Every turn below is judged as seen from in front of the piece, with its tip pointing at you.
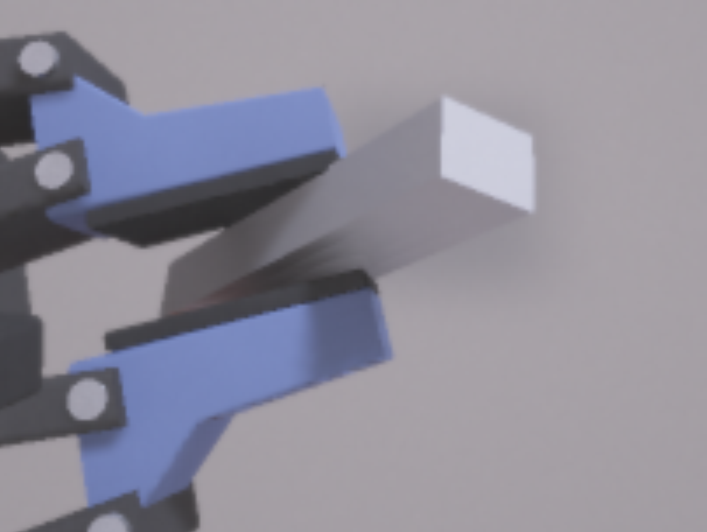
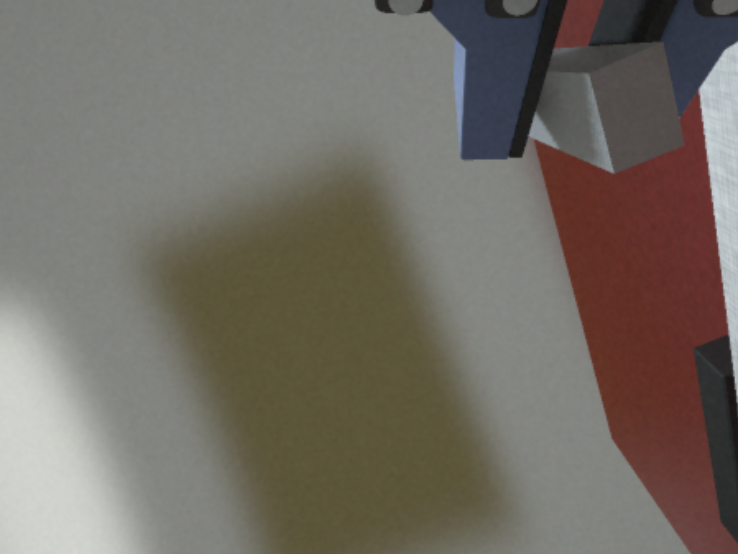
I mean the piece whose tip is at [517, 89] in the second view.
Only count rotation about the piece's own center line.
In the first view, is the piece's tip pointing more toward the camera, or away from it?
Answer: Toward
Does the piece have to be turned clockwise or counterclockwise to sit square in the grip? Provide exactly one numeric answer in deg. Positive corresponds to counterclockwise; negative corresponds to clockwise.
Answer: 22
